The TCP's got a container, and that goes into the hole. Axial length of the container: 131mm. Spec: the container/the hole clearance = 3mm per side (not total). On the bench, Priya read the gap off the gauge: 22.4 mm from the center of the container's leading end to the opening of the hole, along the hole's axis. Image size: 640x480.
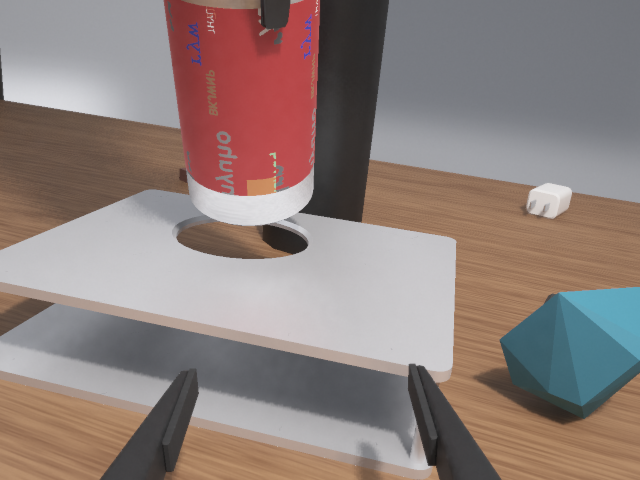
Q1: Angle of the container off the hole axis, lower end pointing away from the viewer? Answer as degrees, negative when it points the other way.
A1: 21

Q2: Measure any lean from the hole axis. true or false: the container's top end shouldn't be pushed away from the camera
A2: false

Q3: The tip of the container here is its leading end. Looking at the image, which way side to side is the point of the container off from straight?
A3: Right

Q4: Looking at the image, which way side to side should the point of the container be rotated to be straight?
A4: Left
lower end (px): (251, 190)
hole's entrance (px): (243, 233)
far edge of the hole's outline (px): (245, 214)
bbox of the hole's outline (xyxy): [176, 214, 308, 257]
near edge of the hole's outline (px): (241, 257)
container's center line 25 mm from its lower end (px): (249, 145)
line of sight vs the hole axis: 71°
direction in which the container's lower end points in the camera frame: [-0.04, 0.77, 0.64]
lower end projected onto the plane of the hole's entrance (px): (249, 234)
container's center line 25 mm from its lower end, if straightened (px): (255, 138)
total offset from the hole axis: 2.8 mm
